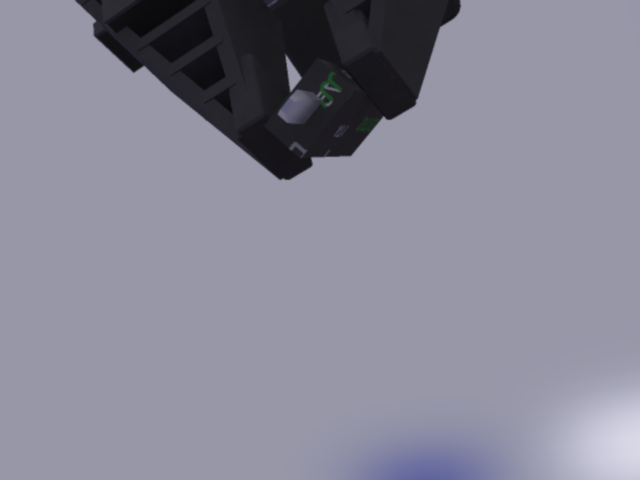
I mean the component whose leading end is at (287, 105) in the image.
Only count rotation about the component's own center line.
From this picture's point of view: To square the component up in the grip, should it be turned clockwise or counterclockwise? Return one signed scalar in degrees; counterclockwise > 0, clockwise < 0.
-20
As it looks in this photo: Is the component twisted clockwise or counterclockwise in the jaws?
Counterclockwise
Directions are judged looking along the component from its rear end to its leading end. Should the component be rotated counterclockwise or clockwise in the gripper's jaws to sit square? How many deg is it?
Counterclockwise, 20°
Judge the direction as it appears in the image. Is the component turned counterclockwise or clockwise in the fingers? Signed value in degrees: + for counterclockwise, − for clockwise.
20
